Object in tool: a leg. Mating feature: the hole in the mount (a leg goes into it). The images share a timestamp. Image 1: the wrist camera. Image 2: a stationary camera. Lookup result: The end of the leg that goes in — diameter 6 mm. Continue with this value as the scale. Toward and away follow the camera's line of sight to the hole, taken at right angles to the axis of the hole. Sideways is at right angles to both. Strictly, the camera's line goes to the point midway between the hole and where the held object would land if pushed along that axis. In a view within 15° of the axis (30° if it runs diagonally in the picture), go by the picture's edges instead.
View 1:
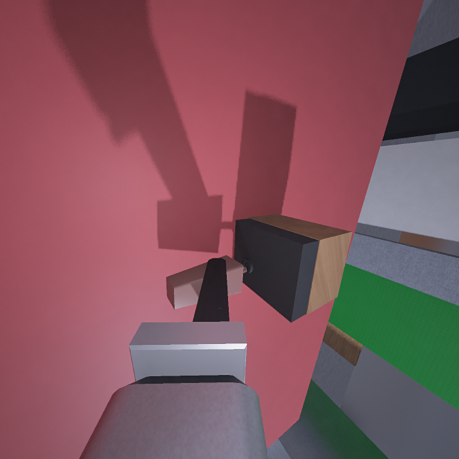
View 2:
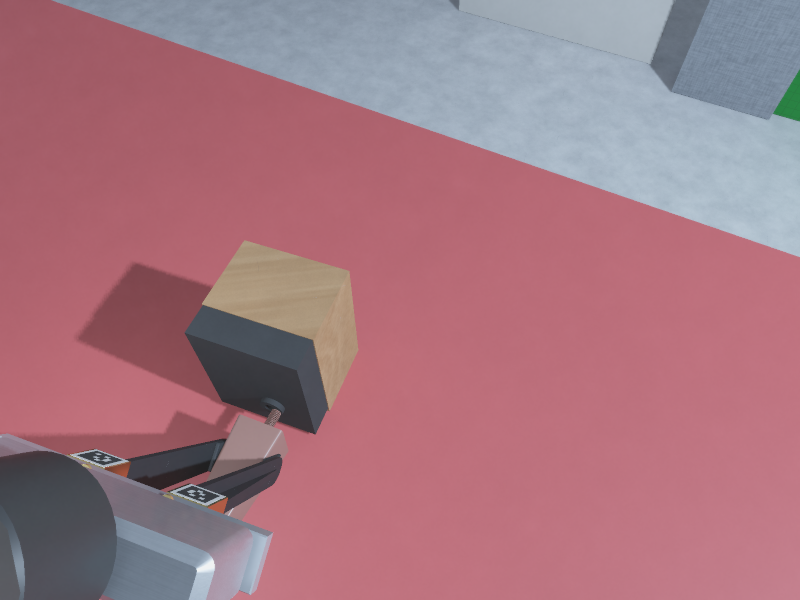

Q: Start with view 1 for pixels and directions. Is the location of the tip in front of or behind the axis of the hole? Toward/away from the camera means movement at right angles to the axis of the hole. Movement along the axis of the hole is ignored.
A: Behind
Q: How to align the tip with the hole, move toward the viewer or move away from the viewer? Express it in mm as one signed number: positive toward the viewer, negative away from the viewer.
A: 2
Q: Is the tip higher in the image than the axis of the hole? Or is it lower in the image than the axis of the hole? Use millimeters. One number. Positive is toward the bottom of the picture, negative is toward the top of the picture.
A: 3
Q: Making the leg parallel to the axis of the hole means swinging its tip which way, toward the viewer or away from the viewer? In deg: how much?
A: Toward, 4 degrees
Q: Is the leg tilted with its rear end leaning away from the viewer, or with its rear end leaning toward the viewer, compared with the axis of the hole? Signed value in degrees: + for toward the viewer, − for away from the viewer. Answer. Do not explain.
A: 4
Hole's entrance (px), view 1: x=245, y=266
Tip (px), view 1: x=244, y=269
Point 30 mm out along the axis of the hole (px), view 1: x=218, y=273
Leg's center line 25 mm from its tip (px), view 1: x=223, y=275
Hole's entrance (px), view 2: x=271, y=408
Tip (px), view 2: x=276, y=411
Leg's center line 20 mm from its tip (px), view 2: x=259, y=442
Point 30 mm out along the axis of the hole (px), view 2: x=245, y=456
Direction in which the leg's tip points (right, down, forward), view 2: [0.37, -0.72, 0.58]
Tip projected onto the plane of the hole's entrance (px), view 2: x=277, y=411
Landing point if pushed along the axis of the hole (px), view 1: x=245, y=269
